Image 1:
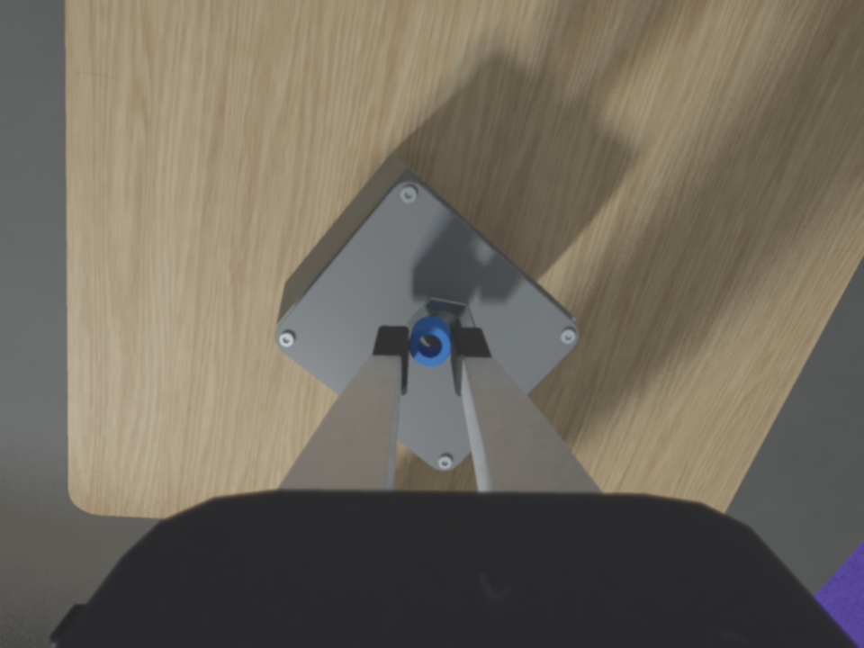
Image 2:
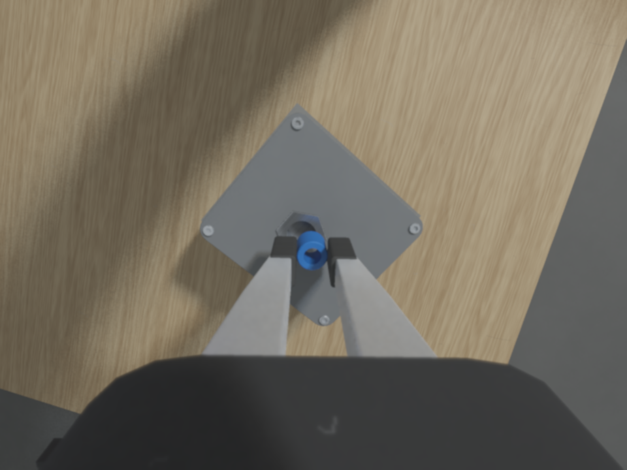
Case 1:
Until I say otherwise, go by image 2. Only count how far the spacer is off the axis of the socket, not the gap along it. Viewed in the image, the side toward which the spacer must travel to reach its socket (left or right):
Left
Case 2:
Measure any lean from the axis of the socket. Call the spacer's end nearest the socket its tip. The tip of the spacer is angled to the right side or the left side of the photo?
It is angled to the left side.
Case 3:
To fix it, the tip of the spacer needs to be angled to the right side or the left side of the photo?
It needs to be angled to the right side.
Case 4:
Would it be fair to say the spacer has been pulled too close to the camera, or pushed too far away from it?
pushed
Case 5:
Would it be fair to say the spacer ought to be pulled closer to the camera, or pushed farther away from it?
pulled
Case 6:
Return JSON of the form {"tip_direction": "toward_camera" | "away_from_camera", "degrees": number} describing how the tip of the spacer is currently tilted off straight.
{"tip_direction": "toward_camera", "degrees": 2}
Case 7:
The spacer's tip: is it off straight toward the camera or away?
Toward, by 2°.
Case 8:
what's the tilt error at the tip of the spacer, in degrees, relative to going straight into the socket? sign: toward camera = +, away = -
+2°
